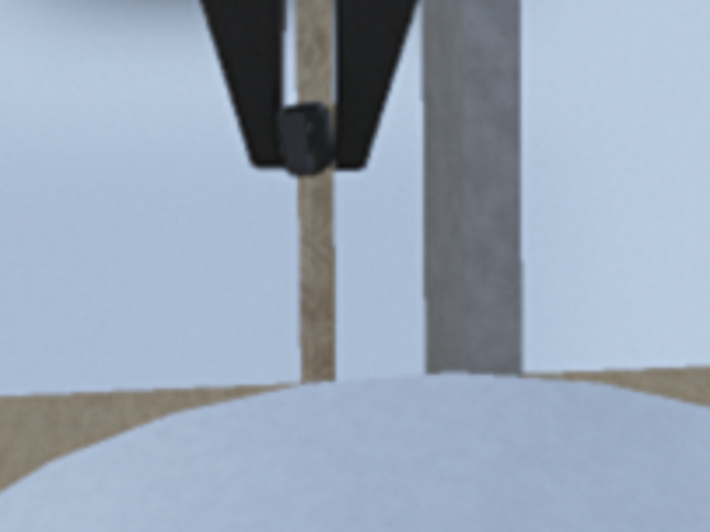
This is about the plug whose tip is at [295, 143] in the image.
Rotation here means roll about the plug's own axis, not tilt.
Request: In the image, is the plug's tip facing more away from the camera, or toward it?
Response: toward
